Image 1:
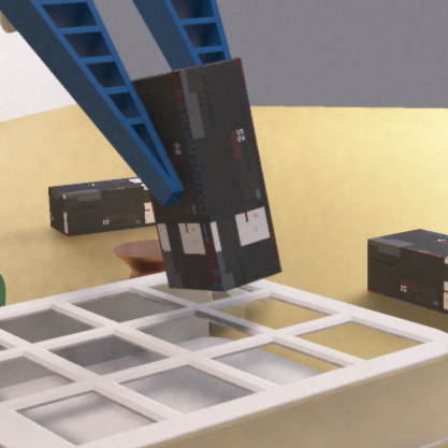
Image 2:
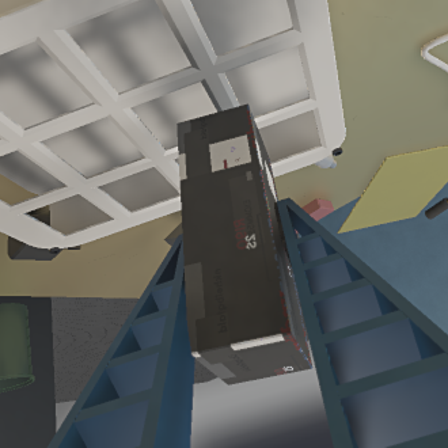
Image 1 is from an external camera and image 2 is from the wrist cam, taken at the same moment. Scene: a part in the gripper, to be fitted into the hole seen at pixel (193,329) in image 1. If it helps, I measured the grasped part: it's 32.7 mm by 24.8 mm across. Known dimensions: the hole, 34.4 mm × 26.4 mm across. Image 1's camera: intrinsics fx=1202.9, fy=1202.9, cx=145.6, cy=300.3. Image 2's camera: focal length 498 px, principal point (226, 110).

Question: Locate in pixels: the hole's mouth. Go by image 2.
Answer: (182, 121)
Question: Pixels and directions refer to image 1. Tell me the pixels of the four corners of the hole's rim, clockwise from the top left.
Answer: (133, 326), (194, 311), (256, 332), (192, 349)
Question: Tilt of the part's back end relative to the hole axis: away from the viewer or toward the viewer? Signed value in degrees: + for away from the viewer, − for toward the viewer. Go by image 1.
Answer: +4
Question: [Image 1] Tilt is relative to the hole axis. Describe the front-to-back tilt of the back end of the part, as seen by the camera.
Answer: Leaning away from the camera
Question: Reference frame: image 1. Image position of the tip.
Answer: (224, 280)
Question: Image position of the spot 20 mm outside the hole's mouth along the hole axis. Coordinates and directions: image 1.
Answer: (191, 272)
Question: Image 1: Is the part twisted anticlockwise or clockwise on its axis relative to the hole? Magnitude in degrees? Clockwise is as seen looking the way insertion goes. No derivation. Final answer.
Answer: clockwise, 1 degree
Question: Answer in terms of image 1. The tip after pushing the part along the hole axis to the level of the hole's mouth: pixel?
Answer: (225, 321)
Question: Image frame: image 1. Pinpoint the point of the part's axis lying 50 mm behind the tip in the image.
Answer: (195, 136)
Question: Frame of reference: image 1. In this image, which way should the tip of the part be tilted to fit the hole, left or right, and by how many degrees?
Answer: Left, 10 degrees
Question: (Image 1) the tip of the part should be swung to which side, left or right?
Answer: left
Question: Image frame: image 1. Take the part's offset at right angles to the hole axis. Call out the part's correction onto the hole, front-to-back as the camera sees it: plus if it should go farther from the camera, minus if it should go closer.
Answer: -8.2 mm
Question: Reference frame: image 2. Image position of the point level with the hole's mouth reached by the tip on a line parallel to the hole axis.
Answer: (216, 108)
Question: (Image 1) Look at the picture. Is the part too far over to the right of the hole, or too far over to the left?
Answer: right
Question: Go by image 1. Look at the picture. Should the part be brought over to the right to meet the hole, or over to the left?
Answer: left
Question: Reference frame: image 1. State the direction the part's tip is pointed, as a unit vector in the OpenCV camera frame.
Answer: [0.21, 0.96, 0.19]
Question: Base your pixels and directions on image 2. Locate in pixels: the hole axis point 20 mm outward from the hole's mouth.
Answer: (192, 167)
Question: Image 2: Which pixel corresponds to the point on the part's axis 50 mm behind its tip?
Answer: (244, 277)
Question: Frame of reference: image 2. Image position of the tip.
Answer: (225, 141)
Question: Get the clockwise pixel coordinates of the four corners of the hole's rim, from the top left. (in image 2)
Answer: (130, 110), (201, 83), (227, 130), (166, 152)
